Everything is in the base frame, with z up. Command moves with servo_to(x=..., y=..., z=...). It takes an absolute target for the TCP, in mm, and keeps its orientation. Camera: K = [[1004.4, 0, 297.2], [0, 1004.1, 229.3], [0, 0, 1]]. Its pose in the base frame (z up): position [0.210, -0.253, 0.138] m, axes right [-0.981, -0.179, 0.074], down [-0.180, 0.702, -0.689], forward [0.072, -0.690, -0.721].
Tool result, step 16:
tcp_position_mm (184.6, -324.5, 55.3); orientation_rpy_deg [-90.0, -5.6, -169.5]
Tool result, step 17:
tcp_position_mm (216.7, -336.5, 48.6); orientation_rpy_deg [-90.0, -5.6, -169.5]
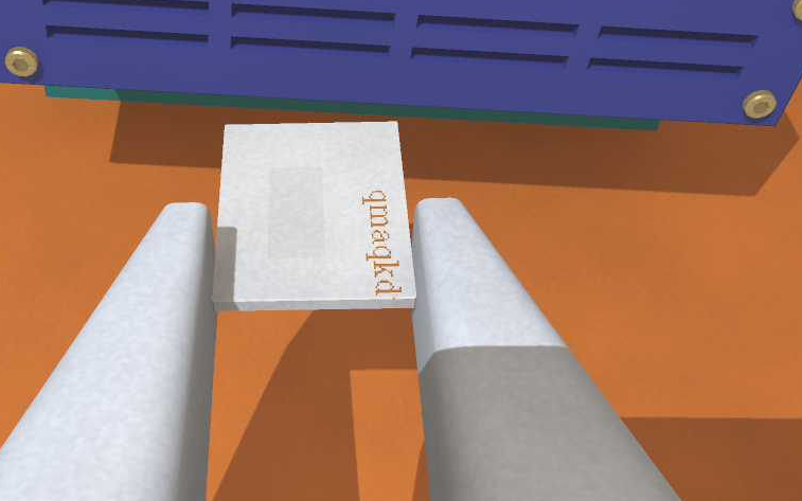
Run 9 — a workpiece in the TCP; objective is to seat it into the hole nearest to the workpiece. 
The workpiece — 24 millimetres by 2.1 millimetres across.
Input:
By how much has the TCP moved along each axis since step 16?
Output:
(32.1, -12.0, -6.7)
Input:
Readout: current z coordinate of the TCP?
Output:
48.6 mm
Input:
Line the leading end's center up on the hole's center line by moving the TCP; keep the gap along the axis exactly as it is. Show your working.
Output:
Now at (216.7, -336.5, 48.6)
Move by (-0.1, 0.0, -0.1)
x: 216.7 - 0.1 = 216.6
y: -336.5 + 0.0 = -336.5
z: 48.6 - 0.1 = 48.5
Answer: servo_to(x=216.6, y=-336.5, z=48.5)
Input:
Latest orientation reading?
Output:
[-90.0, -5.6, -169.5]
